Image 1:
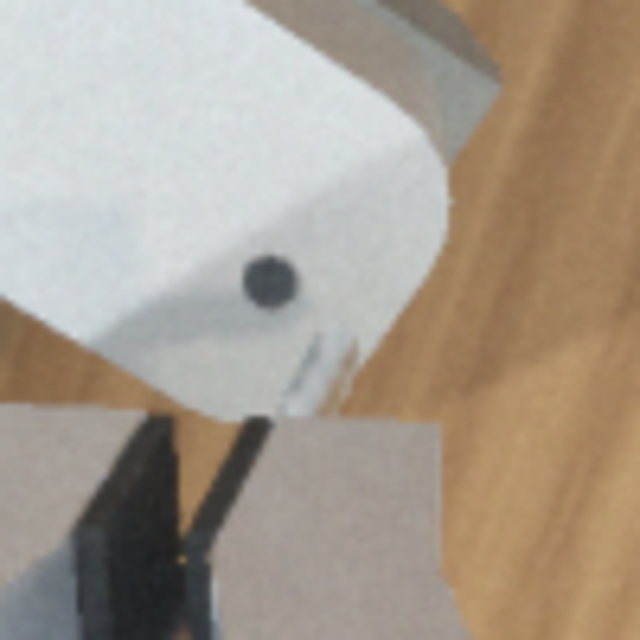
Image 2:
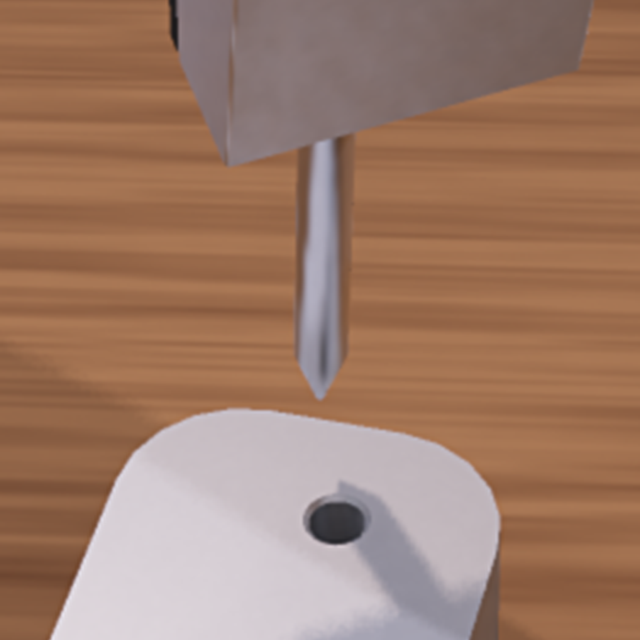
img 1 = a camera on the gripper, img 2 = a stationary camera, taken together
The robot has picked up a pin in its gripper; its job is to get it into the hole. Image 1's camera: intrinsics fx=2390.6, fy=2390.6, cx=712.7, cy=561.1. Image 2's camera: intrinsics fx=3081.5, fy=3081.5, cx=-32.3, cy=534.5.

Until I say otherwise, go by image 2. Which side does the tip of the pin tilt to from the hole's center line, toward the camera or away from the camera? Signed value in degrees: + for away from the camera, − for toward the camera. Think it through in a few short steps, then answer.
Tip at (319, 396)
20 mm back along its center line: (324, 227)
If it were straight, that would be at (309, 197)
The difference has a component of 28.5 px toward the camera
At about 10.28 px/mm, that's 28.5 / 10.28 = 2.8 mm
Its rear end leans asin(2.8 / 20) = 8° that way, so its tip points away from the camera
=> 8
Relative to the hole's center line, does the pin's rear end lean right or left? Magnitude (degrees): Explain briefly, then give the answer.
Tip at (319, 396)
20 mm back along its center line: (324, 227)
If it were straight, that would be at (309, 197)
The difference has a component of 13.2 px right
At about 14.86 px/mm, that's 13.2 / 14.86 = 0.9 mm
Its rear end leans asin(0.9 / 20) = 3° that way, so its tip points left
=> Right, 3°
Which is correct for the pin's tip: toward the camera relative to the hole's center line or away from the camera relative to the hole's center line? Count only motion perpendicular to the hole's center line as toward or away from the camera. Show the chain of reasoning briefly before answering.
Image 2: tip at (319, 396), hole at (336, 519)
Image 1: tip at (347, 327), hole at (270, 285)
Let g be the gap along the axis, d the offset away from image 2's camera, and s the offset to the right in image 2
s ≈ -0.8 mm
In image 2 it looks 9.0 mm out along the axis: 0.65 g + 0.76 d = 9.0
In image 1 it looks 6.0 mm across the axis (right is positive): 0.99 d - 0.15 s = 6.0
Solving: g = 6.9 mm, d = 5.9 mm
=> Away
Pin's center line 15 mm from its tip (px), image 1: (312, 400)
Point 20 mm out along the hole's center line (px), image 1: (258, 377)
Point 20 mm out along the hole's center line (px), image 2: (327, 330)
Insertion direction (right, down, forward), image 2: [0.12, 0.64, 0.75]
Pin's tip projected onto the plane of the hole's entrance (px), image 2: (323, 459)
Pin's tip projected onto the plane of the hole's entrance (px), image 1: (348, 297)
